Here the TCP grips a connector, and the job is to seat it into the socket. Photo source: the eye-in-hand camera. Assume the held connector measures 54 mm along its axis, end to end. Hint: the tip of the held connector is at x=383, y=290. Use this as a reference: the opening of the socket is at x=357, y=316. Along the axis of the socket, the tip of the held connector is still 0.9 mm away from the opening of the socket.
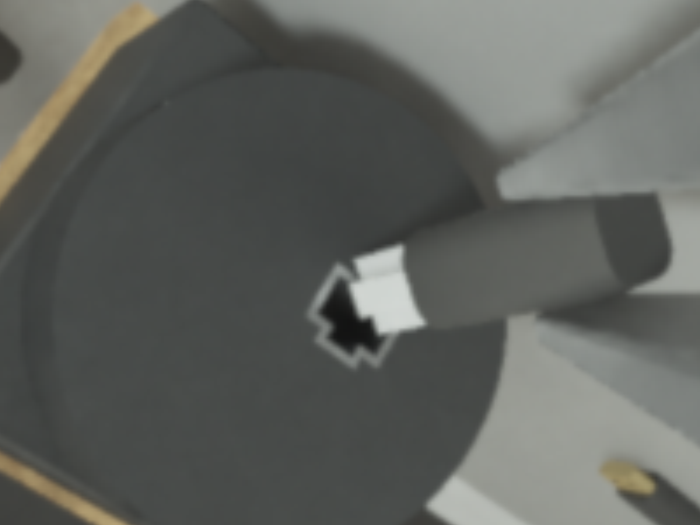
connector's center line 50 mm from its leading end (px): x=612, y=235
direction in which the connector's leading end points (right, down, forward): [-0.61, 0.16, 0.78]
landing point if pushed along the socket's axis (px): x=380, y=291

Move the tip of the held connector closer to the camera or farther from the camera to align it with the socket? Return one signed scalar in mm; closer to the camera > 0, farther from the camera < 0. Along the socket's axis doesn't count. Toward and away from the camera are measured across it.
4.1

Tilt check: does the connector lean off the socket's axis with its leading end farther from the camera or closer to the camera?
closer

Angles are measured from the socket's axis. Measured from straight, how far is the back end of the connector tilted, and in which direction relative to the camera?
4°, away from the camera

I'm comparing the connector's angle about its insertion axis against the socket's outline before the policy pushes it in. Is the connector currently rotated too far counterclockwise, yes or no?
No.

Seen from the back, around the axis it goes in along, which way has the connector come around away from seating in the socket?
Clockwise

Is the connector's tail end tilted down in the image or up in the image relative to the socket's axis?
up
